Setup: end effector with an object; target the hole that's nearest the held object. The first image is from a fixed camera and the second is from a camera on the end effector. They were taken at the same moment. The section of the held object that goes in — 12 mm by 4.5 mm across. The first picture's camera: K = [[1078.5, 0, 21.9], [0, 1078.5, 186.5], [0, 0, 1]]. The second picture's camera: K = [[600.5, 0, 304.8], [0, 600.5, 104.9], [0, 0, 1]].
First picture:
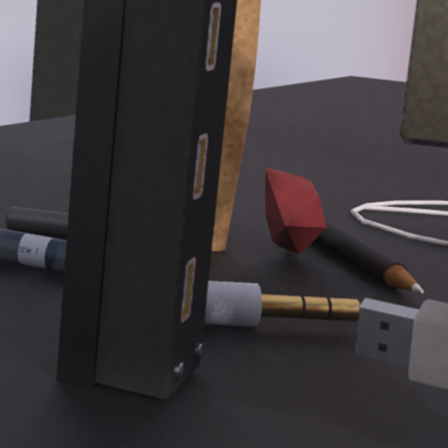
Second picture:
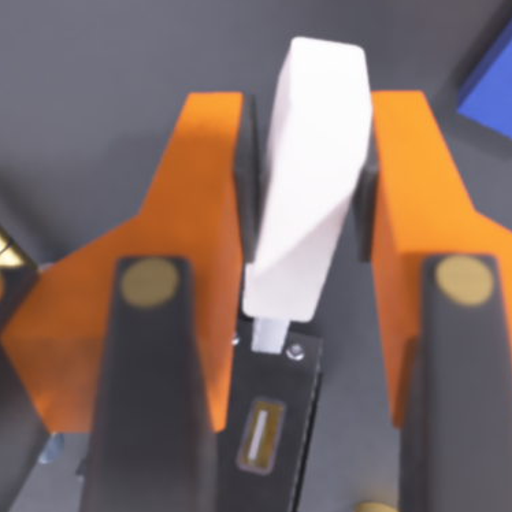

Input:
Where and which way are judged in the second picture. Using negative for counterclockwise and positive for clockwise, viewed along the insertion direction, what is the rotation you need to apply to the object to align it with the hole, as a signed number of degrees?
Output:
+12°

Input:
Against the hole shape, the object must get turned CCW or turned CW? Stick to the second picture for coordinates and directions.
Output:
CW

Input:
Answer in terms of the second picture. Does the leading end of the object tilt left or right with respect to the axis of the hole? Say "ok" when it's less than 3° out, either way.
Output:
left

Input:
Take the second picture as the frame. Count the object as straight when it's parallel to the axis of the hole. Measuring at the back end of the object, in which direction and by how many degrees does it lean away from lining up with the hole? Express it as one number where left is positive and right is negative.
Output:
-6°

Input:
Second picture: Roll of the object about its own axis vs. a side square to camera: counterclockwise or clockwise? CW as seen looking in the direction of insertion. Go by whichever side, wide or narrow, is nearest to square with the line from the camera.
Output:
counterclockwise

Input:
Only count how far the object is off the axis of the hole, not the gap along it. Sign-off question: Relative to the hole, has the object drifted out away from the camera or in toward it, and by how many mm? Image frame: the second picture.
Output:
Out away from the camera, 0.8 mm

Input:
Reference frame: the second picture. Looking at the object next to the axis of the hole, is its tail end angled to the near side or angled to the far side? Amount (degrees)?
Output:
near side, 1°

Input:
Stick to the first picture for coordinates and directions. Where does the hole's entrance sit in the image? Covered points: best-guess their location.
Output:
(188, 289)

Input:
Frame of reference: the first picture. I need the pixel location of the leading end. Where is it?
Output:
(359, 325)

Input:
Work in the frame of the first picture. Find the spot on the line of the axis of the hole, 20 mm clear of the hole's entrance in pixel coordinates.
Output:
(273, 306)

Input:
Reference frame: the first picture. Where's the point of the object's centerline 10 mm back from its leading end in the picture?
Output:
(406, 336)

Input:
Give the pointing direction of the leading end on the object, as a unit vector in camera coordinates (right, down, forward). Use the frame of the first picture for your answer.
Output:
[-0.84, -0.17, 0.51]

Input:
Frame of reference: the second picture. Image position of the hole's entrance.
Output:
(262, 433)

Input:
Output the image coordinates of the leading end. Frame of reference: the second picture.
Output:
(268, 318)

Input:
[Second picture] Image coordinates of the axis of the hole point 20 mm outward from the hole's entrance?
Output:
(265, 382)

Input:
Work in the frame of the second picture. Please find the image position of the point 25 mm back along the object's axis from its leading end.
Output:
(292, 219)

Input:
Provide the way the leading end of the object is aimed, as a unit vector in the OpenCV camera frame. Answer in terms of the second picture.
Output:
[-0.18, 0.77, 0.61]

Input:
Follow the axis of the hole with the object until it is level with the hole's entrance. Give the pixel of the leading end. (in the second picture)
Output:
(261, 429)

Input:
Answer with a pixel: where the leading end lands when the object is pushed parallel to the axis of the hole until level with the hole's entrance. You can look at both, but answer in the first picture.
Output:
(188, 292)

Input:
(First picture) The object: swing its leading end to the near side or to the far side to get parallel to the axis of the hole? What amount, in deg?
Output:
near side, 6°
